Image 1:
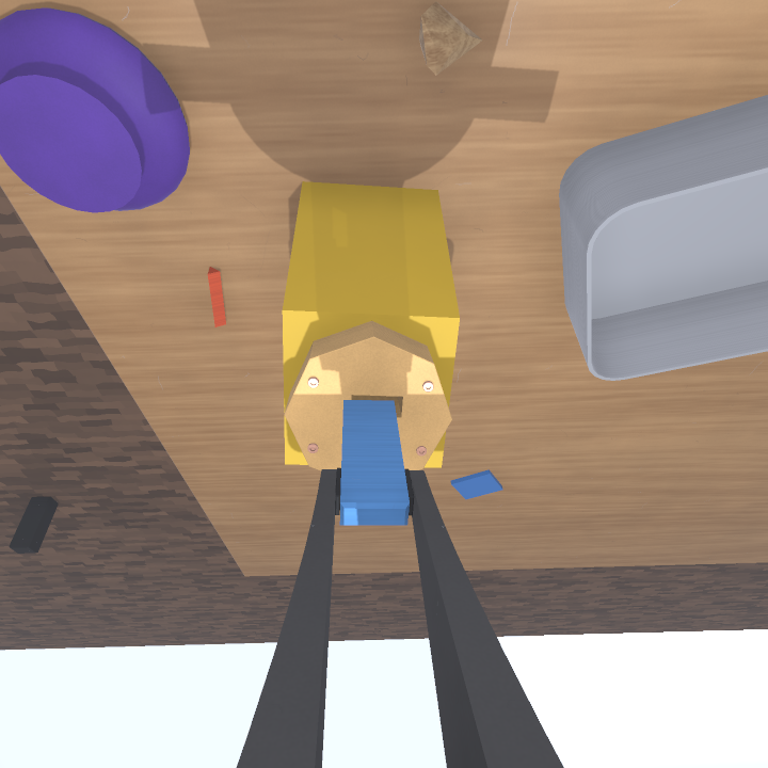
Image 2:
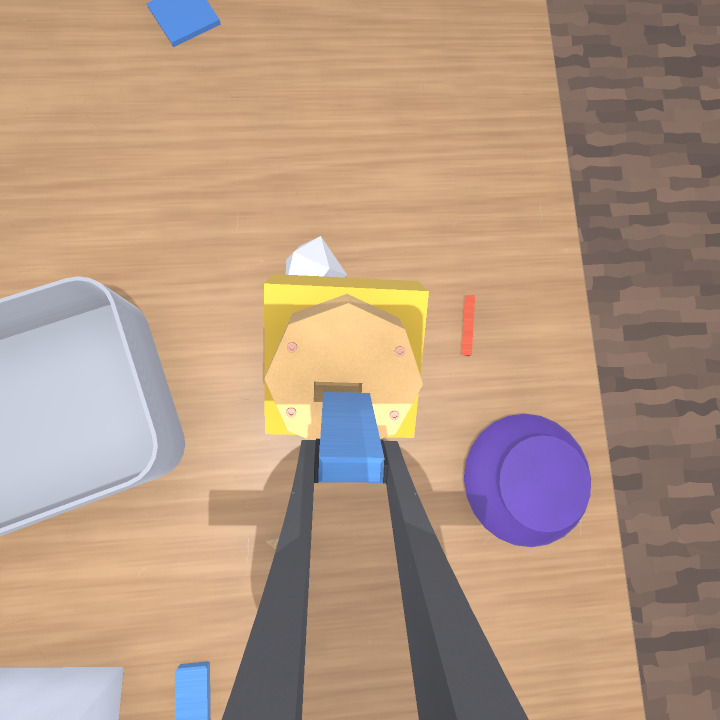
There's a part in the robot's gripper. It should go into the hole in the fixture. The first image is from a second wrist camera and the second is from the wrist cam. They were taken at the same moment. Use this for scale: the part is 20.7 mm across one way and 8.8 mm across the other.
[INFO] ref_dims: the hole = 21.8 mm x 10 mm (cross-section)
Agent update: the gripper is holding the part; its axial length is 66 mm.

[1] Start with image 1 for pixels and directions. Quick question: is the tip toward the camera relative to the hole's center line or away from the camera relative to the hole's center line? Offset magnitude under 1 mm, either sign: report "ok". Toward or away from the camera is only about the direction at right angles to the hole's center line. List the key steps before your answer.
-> Image 1: tip at (368, 408), hole at (376, 406)
Image 2: tip at (346, 400), hole at (337, 392)
Let g be the gap along the axis, d the offset away from image 1's camera, and s the offset to the right in image 1
s ≈ -3.6 mm
In image 1 it looks 0.4 mm out along the axis: 0.44 g + 0.9 d + 0.02 s = 0.4
In image 2 it looks 3.9 mm out along the axis: 0.38 g - 0.92 d + 0.05 s = 3.9
Solving: g = 5.5 mm, d = -2.2 mm
Answer: toward
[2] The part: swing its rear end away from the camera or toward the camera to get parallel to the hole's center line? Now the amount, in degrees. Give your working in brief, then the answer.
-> If it were straight, the part would be seen about 26° from end-on
It's seen about 29° from end-on
Its rear end leans 29 - 26 = 3° away from the camera, so its tip points toward the camera
Answer: toward, 3°
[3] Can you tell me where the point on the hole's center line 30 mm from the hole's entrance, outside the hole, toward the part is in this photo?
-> (380, 441)
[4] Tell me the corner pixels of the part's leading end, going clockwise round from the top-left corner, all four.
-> (346, 400), (390, 401), (389, 415), (346, 414)
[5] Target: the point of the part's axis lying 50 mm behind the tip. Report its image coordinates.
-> (372, 483)
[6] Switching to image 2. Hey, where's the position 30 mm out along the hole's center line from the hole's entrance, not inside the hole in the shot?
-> (338, 421)
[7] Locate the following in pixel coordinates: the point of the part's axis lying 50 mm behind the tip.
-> (349, 449)
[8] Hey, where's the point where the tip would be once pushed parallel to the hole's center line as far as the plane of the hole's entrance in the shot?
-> (345, 396)
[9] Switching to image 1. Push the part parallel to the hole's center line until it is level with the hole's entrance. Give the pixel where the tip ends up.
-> (368, 402)
